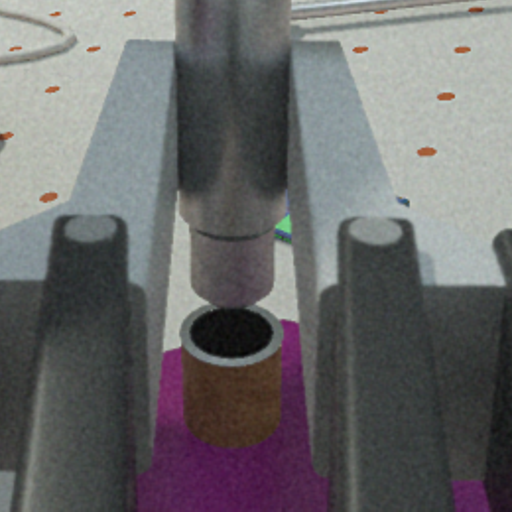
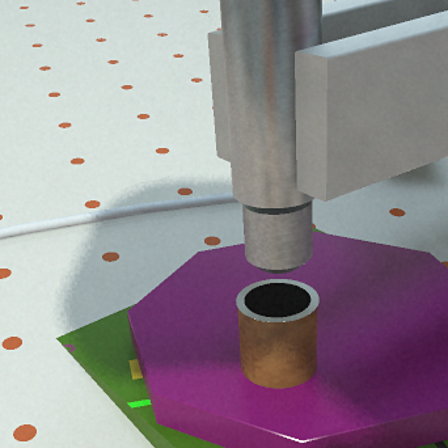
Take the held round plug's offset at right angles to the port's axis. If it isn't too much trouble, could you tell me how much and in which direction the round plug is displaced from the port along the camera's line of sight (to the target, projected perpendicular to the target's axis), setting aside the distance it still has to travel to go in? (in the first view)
1 mm toward the camera
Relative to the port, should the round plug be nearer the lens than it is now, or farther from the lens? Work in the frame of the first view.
Farther
